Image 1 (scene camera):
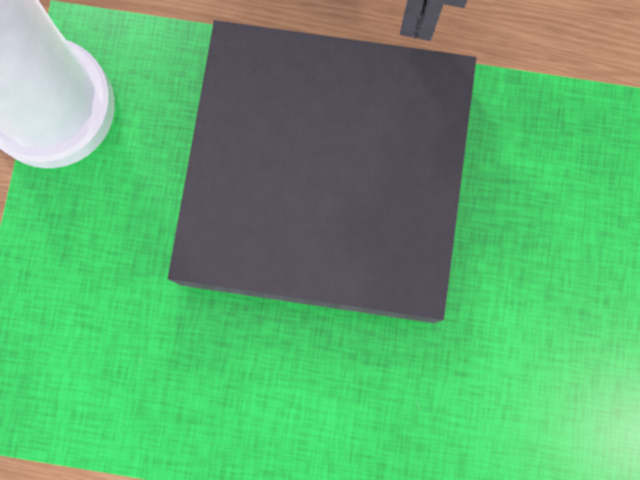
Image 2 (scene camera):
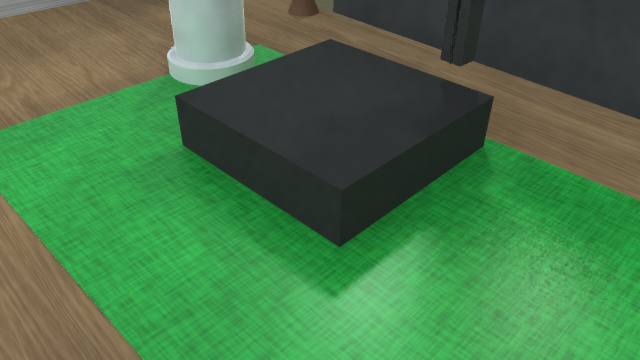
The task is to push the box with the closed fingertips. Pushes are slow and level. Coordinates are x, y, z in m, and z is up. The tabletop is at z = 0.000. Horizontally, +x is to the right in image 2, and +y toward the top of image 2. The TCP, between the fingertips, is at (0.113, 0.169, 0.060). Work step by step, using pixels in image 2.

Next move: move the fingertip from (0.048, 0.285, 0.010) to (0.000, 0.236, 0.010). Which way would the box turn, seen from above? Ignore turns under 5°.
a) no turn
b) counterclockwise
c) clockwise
Center of mass: (334, 121)
Path: (365, 61) to (318, 81)
Looking along the push, its line passes 0.081 m right of the center of mass.
Pushing on the right turns it counterclockwise.
Answer: b
